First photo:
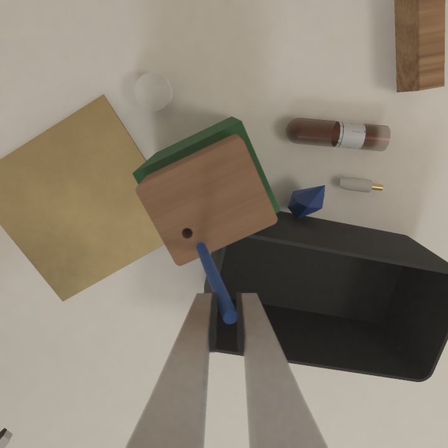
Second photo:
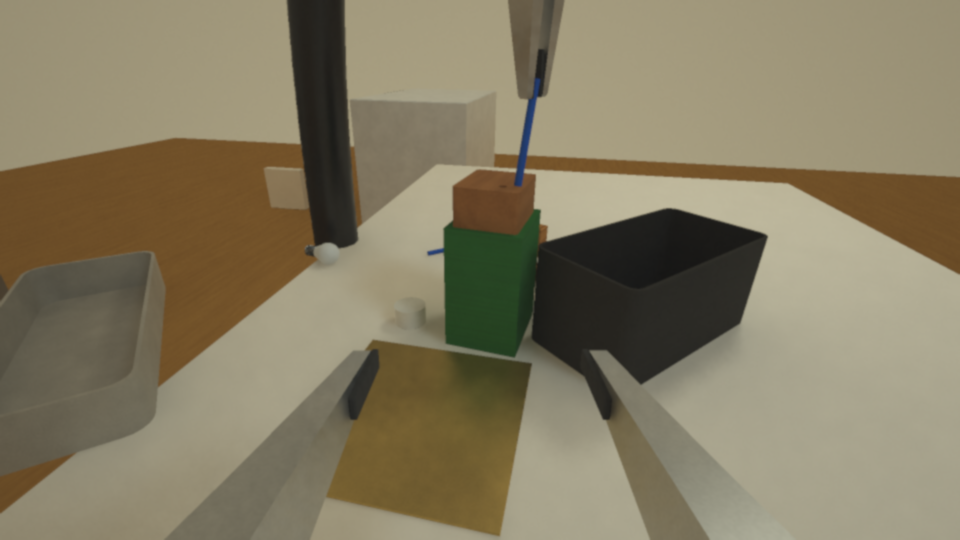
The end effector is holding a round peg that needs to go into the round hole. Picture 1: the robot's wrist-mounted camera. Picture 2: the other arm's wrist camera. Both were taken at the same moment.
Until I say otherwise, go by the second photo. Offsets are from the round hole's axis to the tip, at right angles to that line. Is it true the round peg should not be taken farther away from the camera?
Yes
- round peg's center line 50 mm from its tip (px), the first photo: (220, 293)
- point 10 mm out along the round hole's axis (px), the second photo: (503, 171)
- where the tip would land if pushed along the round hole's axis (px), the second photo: (517, 186)
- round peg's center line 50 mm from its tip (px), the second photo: (531, 107)
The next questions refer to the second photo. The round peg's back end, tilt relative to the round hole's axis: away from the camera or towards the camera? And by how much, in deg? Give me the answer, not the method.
away, 7°
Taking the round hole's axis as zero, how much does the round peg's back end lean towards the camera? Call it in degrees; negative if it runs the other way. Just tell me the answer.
-7
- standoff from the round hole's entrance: 0.6 mm
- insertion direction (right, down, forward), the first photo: [-0.04, -0.30, 0.95]
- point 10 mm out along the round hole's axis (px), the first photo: (186, 240)
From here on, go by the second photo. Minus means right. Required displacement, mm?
10.0 mm
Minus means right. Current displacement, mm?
-10.0 mm
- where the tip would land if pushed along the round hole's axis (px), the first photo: (201, 246)
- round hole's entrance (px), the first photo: (187, 233)
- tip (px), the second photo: (517, 185)
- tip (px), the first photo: (201, 247)
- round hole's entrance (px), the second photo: (502, 186)
